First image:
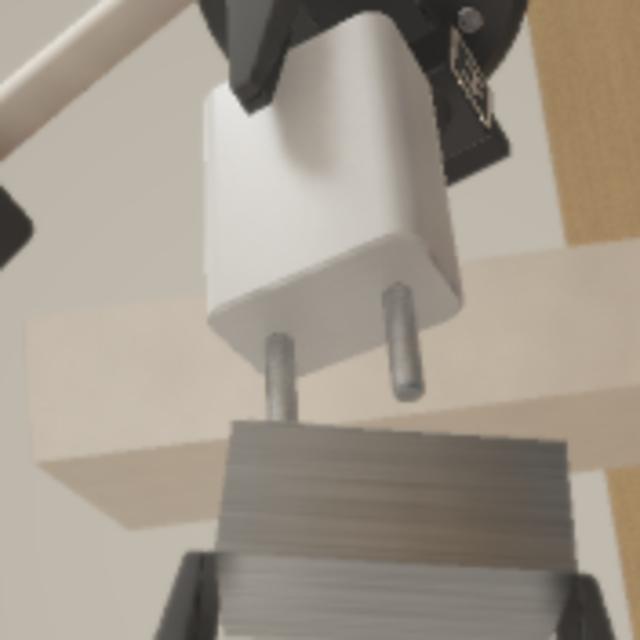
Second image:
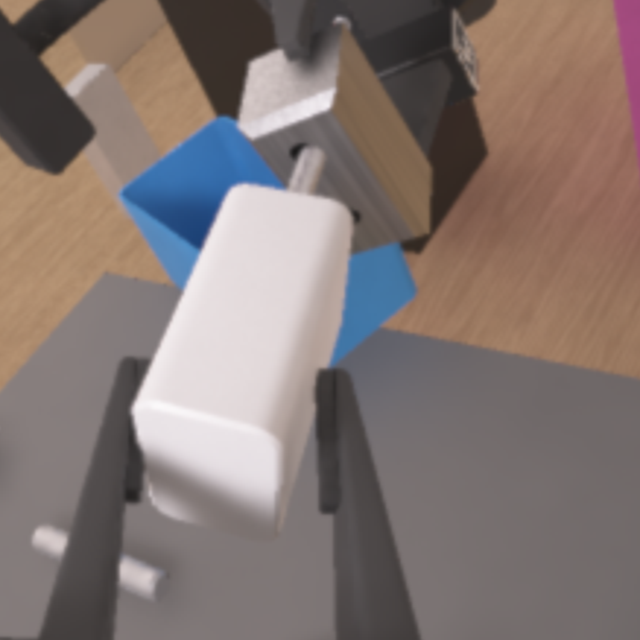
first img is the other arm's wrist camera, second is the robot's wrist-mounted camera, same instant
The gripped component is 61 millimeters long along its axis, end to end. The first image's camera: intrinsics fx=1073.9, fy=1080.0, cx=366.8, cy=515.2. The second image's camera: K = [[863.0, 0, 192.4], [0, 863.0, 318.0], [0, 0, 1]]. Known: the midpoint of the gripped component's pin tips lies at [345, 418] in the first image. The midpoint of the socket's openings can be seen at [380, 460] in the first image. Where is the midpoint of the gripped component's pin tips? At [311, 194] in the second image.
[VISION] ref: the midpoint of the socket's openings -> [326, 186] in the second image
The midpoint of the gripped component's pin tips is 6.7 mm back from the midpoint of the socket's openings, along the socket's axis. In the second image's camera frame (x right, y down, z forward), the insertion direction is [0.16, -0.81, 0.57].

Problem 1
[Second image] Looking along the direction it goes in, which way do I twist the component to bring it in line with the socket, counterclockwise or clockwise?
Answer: Twist it 31° counterclockwise.
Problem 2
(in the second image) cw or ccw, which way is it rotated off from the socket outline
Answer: cw
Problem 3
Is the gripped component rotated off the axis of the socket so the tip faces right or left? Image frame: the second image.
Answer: right
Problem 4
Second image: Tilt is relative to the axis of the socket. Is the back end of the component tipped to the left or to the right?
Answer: left
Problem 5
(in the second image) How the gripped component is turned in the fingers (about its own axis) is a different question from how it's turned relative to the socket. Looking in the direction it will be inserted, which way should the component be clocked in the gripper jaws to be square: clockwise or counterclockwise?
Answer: Clockwise
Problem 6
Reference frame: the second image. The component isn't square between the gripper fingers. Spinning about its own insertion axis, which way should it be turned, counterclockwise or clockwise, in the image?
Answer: clockwise
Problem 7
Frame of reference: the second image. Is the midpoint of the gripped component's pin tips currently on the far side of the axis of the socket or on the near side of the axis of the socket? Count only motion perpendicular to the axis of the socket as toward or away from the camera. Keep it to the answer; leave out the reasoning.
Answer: near side
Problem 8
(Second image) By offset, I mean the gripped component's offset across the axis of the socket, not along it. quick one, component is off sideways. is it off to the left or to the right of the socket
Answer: to the left
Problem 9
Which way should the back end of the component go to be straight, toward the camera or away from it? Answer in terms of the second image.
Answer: Away from the camera, by 3°.
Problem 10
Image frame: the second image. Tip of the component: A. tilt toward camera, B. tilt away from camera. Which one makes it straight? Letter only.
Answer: A
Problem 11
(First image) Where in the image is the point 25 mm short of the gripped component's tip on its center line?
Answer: [332, 272]
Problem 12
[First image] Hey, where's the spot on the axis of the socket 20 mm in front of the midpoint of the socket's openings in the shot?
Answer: [384, 346]
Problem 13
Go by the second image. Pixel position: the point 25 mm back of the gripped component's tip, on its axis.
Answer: [275, 295]
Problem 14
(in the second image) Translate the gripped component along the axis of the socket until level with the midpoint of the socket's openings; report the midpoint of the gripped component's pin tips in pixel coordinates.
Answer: [314, 169]
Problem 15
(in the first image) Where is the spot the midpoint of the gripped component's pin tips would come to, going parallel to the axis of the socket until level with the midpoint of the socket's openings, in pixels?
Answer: [342, 458]
